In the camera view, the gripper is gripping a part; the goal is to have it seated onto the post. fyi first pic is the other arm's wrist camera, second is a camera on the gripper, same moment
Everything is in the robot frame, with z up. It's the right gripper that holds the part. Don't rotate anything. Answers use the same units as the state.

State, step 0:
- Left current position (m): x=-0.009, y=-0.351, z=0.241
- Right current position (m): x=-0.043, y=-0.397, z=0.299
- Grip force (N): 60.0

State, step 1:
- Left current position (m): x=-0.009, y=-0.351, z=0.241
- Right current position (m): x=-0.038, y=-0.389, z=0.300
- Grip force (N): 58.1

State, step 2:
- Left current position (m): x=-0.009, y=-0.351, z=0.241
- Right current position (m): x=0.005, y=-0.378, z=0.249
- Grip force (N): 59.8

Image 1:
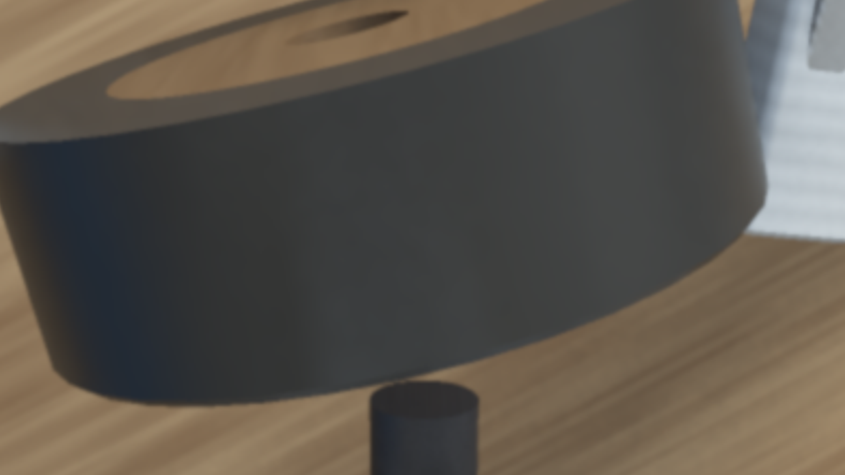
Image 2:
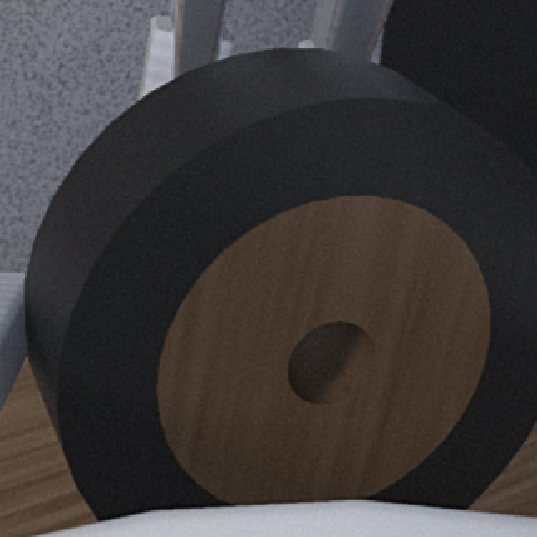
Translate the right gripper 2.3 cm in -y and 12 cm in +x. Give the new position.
x=0.125, y=-0.401, z=0.249
